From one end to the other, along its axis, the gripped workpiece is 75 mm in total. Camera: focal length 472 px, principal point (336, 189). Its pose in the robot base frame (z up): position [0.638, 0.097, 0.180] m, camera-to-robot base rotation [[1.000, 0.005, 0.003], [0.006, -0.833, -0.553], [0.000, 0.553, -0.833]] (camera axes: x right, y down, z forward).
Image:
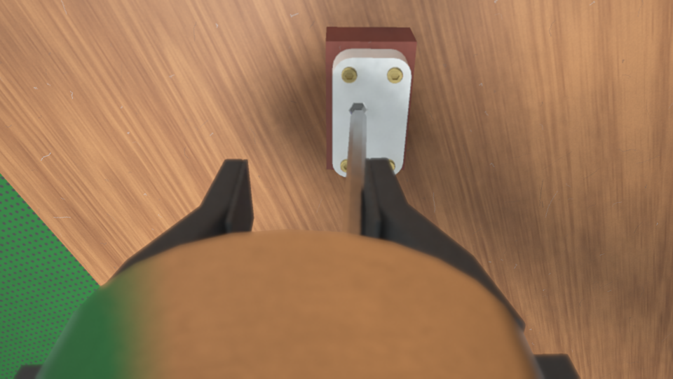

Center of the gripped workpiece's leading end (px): (358, 116)
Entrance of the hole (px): (358, 110)
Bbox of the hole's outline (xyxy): [350, 103, 366, 117]
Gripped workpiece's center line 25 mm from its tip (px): (357, 153)
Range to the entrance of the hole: 16.6 cm
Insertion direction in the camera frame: [0.00, -0.55, 0.83]
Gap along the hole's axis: 2.9 mm
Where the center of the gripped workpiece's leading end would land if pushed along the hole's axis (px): (358, 112)
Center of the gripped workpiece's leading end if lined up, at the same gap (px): (358, 113)

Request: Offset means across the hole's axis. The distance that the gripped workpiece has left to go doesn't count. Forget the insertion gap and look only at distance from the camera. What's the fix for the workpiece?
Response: Move it toward the camera.

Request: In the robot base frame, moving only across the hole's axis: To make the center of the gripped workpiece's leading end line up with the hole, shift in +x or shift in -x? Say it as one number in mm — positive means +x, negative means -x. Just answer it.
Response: 0.0

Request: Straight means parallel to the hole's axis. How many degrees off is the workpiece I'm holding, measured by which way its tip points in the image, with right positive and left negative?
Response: 3°

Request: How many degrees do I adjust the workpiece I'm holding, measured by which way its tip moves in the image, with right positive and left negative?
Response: -3°

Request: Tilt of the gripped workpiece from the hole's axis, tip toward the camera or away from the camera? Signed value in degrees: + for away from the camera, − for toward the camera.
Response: -1

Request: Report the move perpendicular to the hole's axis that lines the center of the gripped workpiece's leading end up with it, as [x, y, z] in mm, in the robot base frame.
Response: [0.0, 0.9, 0.0]

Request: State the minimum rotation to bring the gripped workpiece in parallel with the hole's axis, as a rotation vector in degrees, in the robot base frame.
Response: [-2, 3, 0]

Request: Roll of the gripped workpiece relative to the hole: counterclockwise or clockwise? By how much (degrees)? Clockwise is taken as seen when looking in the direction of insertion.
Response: 0 degrees

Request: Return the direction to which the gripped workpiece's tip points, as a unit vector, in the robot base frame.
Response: [0.06, 0.03, -1.00]

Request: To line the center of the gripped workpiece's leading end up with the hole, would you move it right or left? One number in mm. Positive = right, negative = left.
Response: 0.1
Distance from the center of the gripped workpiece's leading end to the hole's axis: 0.9 mm
